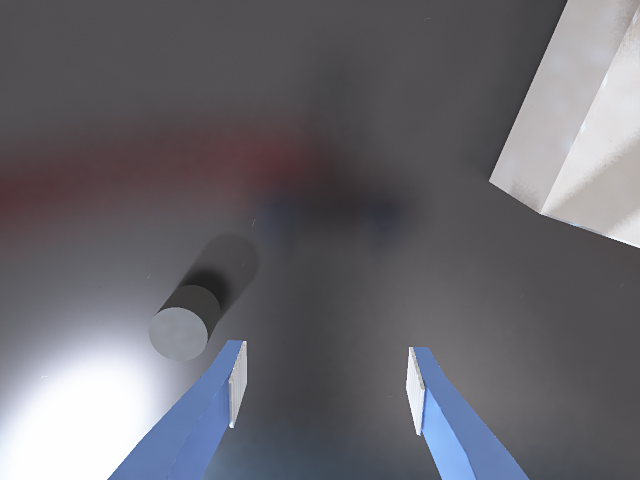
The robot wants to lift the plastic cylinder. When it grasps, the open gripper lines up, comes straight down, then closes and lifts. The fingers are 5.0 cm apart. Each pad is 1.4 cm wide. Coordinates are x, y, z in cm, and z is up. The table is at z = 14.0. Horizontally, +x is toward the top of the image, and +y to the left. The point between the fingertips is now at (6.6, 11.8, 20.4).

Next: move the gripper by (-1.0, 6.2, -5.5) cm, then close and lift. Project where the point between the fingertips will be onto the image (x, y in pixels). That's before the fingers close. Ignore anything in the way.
(182, 316)

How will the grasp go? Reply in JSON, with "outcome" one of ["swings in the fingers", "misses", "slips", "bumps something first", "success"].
{"outcome": "success"}
